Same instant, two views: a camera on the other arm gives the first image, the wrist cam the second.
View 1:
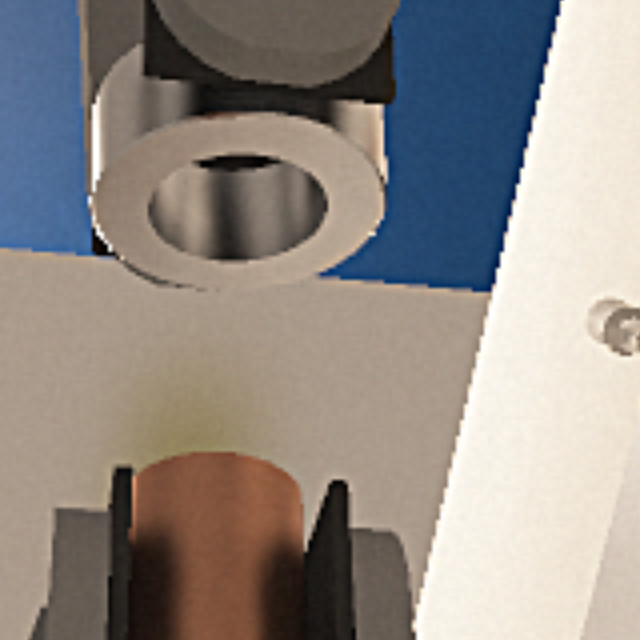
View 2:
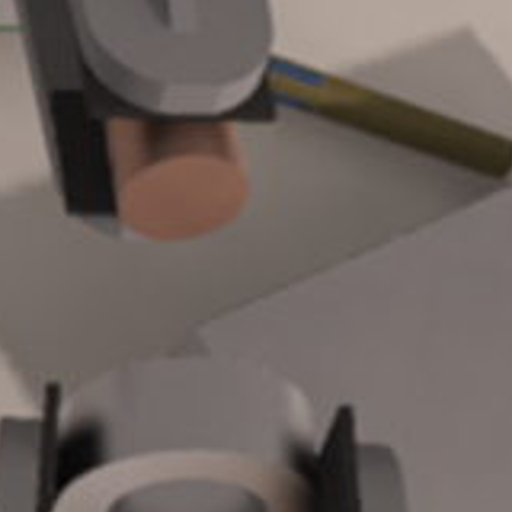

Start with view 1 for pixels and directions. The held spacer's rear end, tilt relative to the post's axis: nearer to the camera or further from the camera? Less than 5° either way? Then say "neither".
nearer
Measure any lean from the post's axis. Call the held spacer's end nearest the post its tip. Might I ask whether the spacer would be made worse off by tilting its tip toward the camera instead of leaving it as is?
No
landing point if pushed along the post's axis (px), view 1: (237, 475)
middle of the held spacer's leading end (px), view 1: (237, 210)
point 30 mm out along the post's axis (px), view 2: (225, 421)
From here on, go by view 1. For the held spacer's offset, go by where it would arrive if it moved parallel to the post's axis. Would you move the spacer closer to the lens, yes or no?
No
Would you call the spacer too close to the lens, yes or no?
Yes
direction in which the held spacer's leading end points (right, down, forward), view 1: [-0.03, 0.92, -0.38]
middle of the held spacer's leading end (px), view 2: (182, 427)
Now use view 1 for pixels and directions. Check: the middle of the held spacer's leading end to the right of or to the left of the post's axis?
right
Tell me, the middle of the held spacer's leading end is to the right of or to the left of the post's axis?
right
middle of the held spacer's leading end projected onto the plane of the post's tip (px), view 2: (144, 208)
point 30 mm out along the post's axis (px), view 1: (214, 239)
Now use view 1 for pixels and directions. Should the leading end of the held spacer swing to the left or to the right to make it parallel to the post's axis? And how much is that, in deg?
0°
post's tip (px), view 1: (212, 502)
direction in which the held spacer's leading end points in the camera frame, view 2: [0.00, -0.87, 0.50]
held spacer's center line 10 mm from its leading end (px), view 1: (236, 124)
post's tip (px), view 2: (183, 200)
